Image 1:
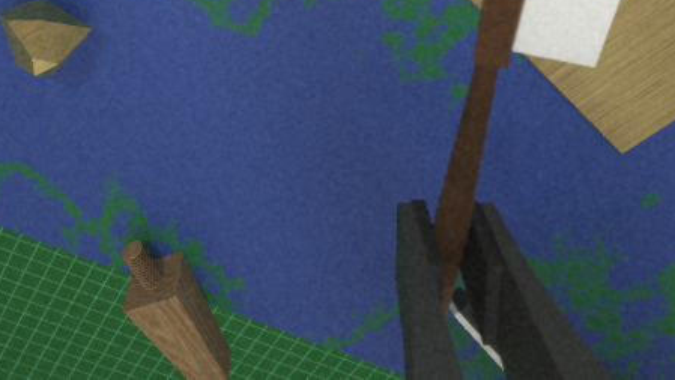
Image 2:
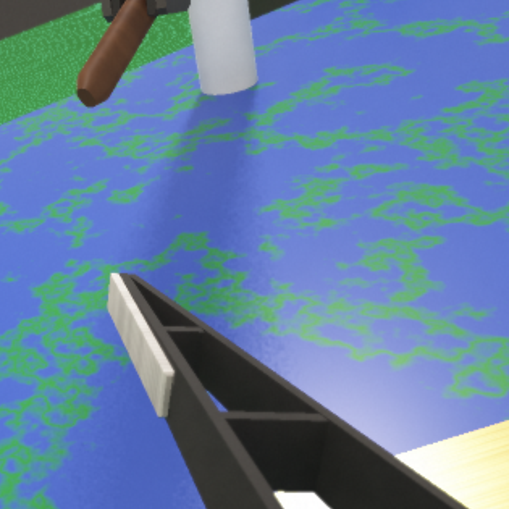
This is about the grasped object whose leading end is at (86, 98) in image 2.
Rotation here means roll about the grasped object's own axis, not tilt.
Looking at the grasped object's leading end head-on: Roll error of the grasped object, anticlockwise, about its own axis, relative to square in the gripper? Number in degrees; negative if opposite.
+16
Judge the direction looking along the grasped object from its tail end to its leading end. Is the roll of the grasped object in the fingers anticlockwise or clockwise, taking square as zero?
clockwise
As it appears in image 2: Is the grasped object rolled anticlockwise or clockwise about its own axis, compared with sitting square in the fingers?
anticlockwise
